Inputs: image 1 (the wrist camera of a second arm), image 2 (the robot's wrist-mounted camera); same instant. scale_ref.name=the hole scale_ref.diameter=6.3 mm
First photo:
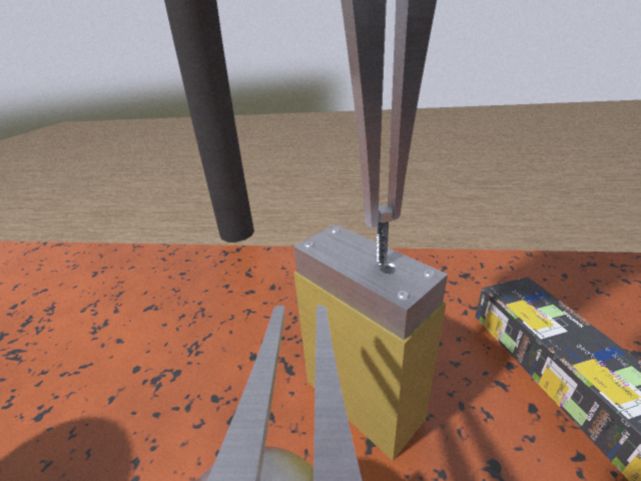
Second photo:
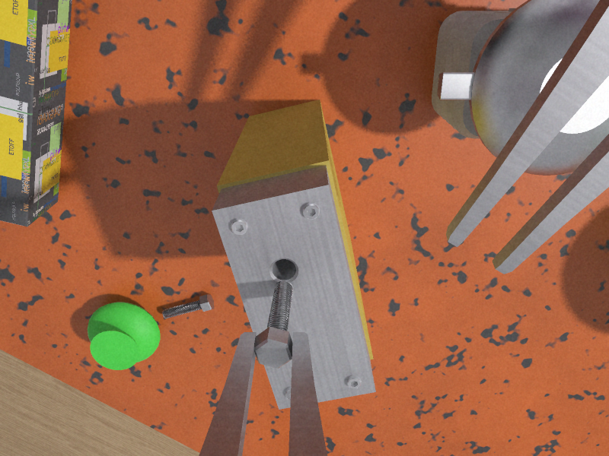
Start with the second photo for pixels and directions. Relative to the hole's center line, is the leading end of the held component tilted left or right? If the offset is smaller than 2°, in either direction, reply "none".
Right
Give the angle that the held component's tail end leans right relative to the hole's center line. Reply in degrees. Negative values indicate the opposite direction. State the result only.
-3
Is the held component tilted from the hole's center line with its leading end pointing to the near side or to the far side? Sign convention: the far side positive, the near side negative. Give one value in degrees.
-5
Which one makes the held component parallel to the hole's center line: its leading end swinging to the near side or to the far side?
Far side
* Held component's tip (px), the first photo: [381, 262]
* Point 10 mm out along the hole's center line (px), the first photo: [389, 249]
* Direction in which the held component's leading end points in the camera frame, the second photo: [0.07, -0.50, 0.87]
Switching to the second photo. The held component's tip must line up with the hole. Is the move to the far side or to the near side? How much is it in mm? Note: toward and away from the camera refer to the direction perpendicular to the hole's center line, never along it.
Near side, 4.8 mm
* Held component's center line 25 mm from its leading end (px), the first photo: [383, 209]
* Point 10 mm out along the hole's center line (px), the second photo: [282, 291]
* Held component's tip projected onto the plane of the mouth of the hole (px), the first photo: [381, 263]
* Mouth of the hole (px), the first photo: [388, 268]
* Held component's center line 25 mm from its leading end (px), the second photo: [272, 354]
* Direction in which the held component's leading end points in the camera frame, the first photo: [0.05, 0.90, 0.43]
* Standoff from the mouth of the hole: 0.4 mm
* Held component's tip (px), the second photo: [284, 287]
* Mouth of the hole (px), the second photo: [284, 270]
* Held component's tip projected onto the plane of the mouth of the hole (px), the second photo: [284, 286]
